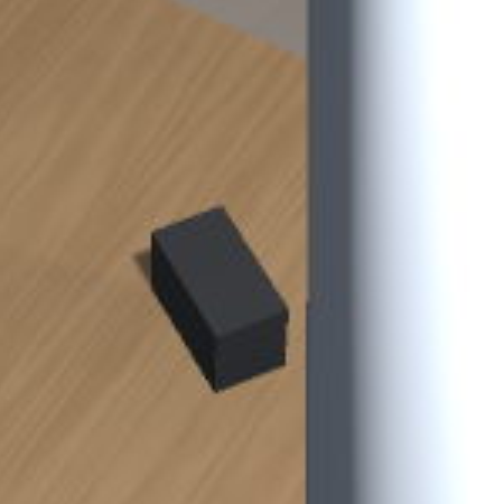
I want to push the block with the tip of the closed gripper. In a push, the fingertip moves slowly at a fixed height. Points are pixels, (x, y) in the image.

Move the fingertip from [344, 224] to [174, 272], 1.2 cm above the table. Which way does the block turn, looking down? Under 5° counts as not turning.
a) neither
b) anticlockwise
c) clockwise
b
